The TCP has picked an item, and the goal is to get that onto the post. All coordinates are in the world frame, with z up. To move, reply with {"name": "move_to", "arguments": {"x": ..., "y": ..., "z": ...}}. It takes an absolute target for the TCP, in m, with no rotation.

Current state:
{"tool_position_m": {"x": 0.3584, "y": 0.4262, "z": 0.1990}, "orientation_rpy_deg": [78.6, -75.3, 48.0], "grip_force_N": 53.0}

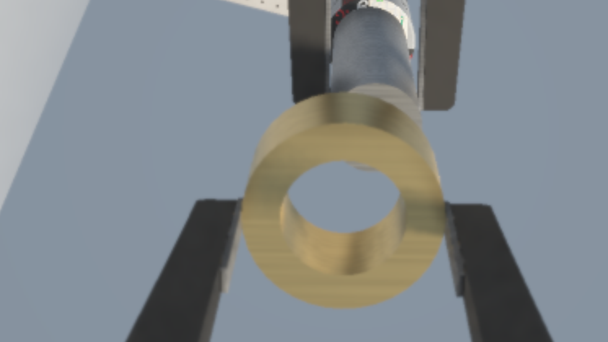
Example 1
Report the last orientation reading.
[78.6, -75.3, 48.0]

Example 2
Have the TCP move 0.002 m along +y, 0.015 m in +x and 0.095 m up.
{"name": "move_to", "arguments": {"x": 0.3734, "y": 0.4282, "z": 0.2940}}
